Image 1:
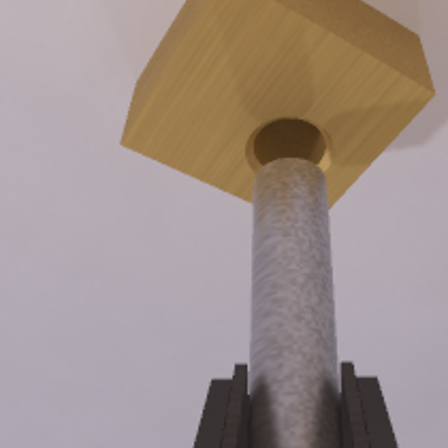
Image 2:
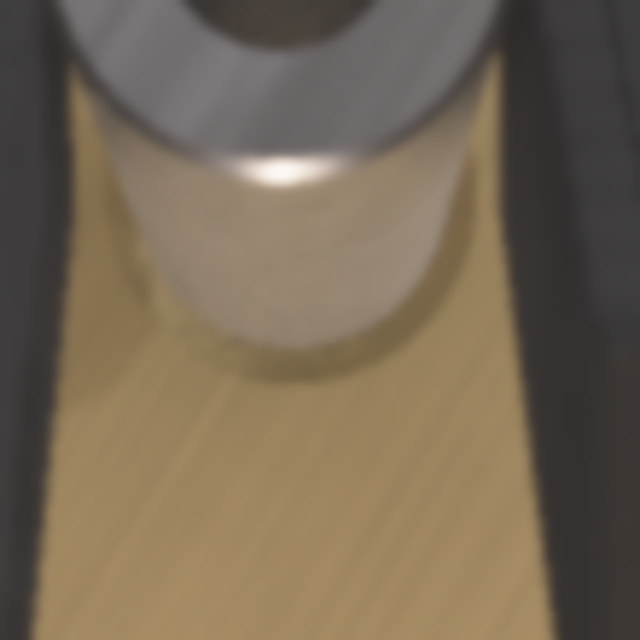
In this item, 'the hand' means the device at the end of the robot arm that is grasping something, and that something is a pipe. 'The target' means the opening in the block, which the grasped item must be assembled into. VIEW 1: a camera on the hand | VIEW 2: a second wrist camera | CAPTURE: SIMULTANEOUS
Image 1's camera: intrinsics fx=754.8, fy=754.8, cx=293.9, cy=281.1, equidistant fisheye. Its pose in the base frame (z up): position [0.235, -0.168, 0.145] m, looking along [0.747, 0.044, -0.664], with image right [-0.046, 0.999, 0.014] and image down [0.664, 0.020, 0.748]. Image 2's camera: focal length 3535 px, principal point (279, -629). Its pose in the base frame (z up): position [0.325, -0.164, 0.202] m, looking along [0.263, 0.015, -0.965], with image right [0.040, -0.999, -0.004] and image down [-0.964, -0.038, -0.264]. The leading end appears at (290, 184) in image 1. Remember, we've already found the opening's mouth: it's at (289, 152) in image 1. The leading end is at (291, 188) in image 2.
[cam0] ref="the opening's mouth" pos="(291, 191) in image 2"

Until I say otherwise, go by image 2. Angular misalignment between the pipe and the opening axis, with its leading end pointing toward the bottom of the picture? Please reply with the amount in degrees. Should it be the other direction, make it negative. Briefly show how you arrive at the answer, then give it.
Leading end at (291, 188)
30 mm back along its center line: (286, 92)
If it were straight, that would be at (290, 156)
The difference has a component of 63.9 px toward the top of the picture
At about 26.7 px/mm, that's 63.9 / 26.7 = 2.4 mm
Its tail end leans asin(2.4 / 30) = 5° that way, so its leading end points toward the bottom of the picture
=> 5
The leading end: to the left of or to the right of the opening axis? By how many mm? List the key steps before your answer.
Leading end at (291, 188), opening at (291, 191)
Gap along the axis ≈ 10.4 mm
Pushed straight in, it lands at (291, 197)
Its miss has a component of 0.1 px right
Scale that way ≈ 20.34 px/mm
Offset = 0.1 / 20.34 = 0.0 mm
=> 0.0 mm
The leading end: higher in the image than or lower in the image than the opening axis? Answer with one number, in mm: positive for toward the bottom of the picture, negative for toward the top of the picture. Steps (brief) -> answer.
Leading end at (291, 188), opening at (291, 191)
Gap along the axis ≈ 10.4 mm
Pushed straight in, it lands at (291, 197)
Its miss has a component of 5.5 px toward the bottom of the picture
Scale that way ≈ 20.87 px/mm
Offset = 5.5 / 20.87 = 0.3 mm
=> 0.3
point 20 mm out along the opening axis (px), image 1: (290, 219)
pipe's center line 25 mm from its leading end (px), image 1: (292, 286)
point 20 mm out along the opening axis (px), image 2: (291, 173)
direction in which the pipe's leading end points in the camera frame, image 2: [0.01, 0.34, 0.94]
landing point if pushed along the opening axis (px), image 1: (289, 151)
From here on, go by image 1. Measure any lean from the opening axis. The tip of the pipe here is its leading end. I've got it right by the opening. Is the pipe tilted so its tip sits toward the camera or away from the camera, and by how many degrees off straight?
Tip toward the camera, 5°
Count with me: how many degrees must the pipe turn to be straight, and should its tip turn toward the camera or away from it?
5 degrees, away from the camera.
